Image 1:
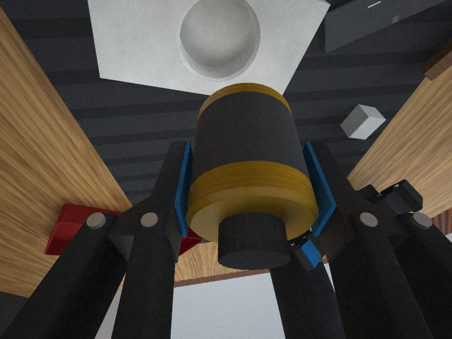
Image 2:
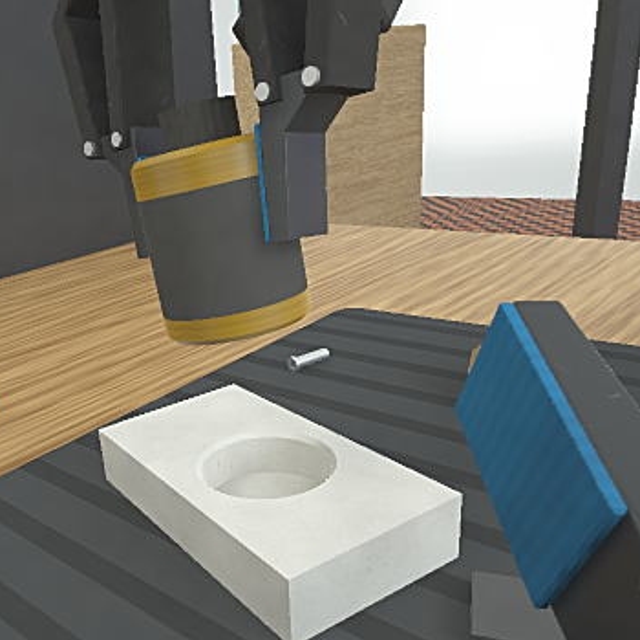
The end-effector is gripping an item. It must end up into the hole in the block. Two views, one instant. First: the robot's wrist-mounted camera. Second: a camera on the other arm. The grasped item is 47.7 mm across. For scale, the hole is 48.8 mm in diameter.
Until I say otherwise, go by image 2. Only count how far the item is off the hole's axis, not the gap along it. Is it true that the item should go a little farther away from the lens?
Yes
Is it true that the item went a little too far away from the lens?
No
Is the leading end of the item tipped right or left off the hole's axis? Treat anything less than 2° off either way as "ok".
Right
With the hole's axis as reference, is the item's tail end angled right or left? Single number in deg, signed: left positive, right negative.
+7
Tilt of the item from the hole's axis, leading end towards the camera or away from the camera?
Towards
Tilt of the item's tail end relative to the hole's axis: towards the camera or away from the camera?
Away
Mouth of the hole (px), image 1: (219, 43)
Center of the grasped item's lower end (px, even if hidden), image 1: (243, 122)
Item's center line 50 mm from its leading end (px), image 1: (249, 209)
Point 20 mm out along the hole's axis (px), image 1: (224, 58)
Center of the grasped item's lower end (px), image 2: (239, 325)
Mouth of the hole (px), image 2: (265, 461)
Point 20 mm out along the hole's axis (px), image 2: (262, 414)
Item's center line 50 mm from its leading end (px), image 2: (208, 170)
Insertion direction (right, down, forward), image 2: [0.11, 0.92, 0.38]
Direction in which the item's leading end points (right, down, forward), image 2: [0.22, 0.94, 0.27]
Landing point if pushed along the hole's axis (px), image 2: (250, 481)
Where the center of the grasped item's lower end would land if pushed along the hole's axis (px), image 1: (226, 65)
